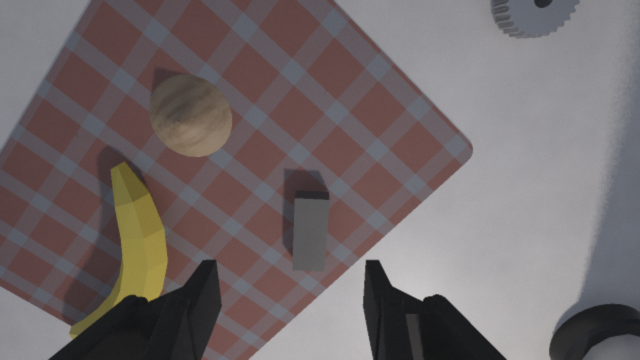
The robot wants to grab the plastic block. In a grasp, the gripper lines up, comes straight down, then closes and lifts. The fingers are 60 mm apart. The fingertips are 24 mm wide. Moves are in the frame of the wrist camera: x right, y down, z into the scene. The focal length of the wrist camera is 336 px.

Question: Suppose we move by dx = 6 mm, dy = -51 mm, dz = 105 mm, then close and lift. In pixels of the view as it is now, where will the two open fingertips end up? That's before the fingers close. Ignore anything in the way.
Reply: [270, 169] and [352, 169]

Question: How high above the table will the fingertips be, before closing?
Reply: 6 mm

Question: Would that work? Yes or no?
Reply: No
